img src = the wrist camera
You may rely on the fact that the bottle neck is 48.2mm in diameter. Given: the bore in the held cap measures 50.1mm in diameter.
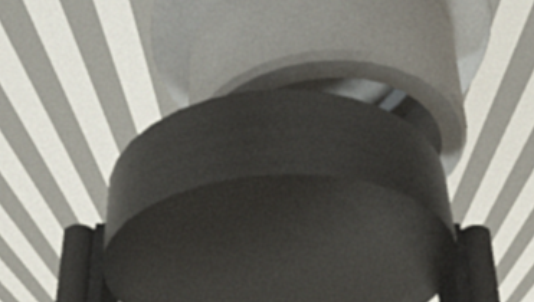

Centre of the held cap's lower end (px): [279, 209]
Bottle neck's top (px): [327, 161]
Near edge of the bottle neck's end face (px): [328, 60]
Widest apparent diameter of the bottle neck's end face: 269 px
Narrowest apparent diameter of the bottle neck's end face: 168 px
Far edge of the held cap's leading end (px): [287, 284]
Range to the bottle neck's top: 11.7 cm
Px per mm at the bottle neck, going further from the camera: 3.5
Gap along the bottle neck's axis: 10 mm
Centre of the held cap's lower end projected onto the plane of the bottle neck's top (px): [277, 157]
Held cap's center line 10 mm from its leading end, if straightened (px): [280, 262]

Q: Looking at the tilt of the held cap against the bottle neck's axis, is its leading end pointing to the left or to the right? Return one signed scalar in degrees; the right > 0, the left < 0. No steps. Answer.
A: -1

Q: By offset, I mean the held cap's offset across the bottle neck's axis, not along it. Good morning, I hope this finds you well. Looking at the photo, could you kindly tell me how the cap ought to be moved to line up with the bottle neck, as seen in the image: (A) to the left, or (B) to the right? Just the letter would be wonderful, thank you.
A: B

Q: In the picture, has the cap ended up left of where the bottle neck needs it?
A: Yes

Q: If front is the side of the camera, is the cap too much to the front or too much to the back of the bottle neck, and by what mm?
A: Too much to the front, 2 mm.
